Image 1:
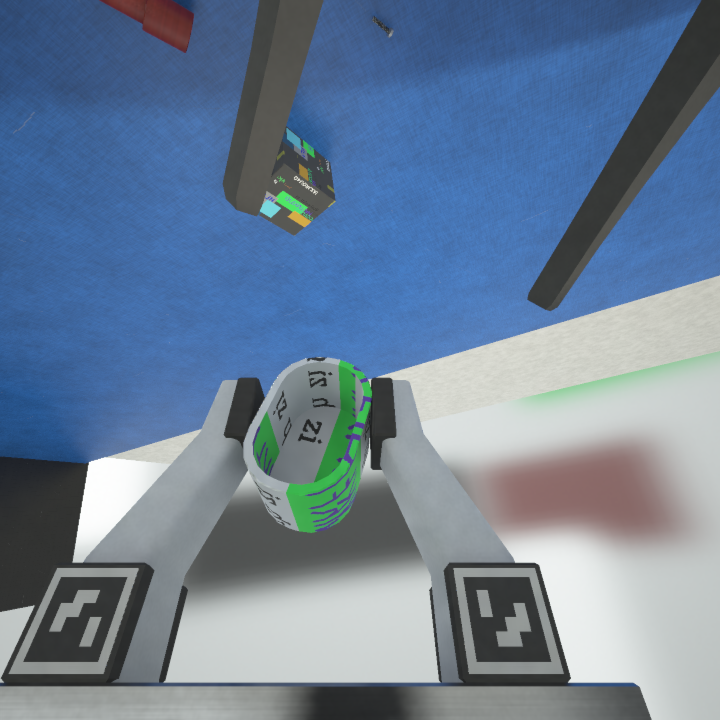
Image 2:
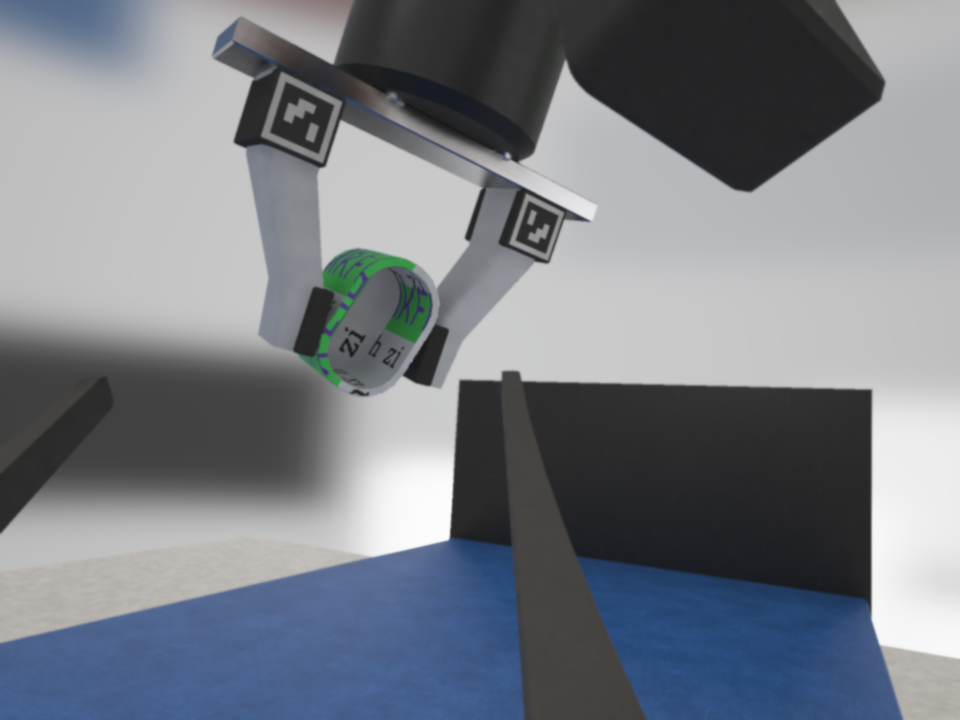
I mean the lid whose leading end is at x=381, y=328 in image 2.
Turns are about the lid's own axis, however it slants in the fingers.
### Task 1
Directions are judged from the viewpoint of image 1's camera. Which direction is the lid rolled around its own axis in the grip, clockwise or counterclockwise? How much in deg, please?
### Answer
clockwise, 16°
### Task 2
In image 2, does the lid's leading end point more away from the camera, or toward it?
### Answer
toward
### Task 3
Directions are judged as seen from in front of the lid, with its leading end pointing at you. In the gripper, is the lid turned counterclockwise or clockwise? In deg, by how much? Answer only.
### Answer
clockwise, 16°
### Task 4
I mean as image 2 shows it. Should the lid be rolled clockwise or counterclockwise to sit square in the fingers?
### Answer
counterclockwise
